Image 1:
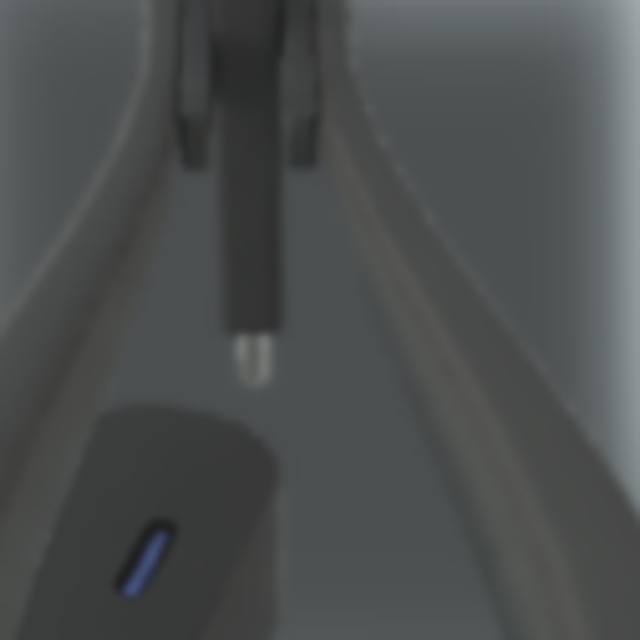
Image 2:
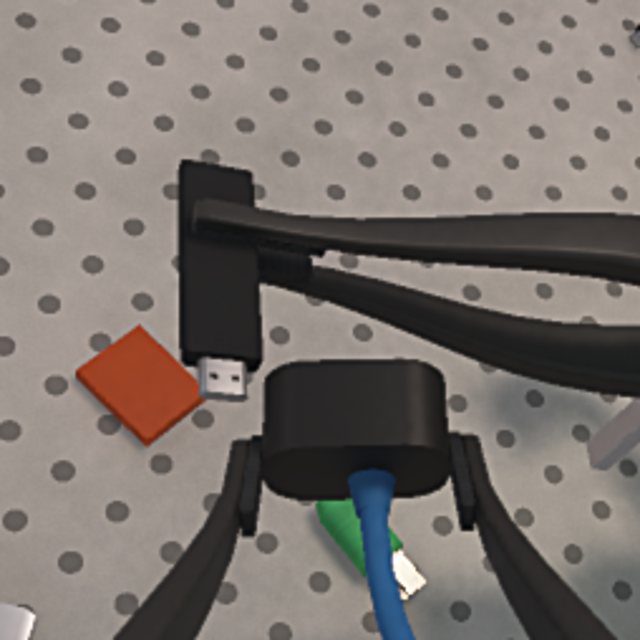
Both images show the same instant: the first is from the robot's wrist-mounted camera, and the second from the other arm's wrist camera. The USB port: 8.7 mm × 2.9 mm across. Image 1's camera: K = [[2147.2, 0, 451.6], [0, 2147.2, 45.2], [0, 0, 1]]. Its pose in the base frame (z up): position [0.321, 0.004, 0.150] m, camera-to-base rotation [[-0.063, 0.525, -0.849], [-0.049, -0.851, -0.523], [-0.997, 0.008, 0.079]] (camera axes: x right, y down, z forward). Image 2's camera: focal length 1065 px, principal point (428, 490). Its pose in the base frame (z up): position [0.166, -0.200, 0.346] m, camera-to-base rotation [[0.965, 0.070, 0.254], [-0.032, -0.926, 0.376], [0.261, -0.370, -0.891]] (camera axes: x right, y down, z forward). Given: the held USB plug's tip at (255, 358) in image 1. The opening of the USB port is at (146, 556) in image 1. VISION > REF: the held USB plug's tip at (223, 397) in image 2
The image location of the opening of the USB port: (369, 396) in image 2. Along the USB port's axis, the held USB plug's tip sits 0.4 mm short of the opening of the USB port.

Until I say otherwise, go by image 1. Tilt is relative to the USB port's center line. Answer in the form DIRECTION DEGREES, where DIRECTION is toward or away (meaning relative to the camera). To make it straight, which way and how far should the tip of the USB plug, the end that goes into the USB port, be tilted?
away 4
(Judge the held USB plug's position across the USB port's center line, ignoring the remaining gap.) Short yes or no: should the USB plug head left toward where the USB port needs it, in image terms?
Yes
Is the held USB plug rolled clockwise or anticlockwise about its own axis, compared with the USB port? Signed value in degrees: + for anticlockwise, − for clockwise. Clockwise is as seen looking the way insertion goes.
+19
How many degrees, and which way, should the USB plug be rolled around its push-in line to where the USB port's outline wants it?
19° clockwise.
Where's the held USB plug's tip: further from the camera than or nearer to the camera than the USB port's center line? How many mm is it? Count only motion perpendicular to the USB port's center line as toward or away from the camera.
22.6 mm further
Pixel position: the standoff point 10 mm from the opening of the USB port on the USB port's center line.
(140, 461)
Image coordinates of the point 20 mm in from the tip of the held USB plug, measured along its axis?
(250, 163)
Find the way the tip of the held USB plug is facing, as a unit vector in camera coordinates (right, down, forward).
[-0.02, 0.88, 0.47]
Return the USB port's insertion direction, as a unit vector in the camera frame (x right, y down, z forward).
[-0.03, 0.85, 0.53]
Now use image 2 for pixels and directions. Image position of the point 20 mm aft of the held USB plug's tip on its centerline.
(219, 299)
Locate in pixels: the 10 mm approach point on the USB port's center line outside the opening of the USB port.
(367, 347)
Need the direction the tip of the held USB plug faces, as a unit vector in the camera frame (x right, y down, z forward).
[0.11, 0.90, -0.42]
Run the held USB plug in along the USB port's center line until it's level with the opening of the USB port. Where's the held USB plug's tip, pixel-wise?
(223, 399)
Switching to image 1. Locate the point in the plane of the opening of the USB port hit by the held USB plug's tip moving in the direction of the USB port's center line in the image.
(255, 361)
